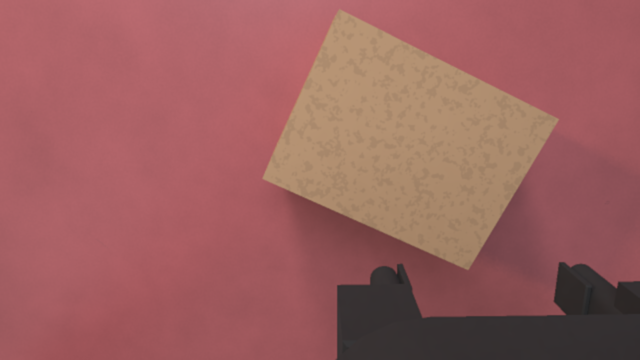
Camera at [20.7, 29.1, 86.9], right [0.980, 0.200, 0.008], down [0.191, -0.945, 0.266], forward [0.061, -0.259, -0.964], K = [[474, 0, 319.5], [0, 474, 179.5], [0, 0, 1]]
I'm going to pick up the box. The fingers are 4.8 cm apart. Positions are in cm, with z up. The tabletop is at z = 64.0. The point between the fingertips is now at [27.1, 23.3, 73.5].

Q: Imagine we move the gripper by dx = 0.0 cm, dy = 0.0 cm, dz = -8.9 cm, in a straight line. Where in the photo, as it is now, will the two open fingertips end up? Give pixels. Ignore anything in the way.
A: [370, 197] and [467, 196]

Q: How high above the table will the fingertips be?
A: 0.7 cm

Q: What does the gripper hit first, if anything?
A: The box
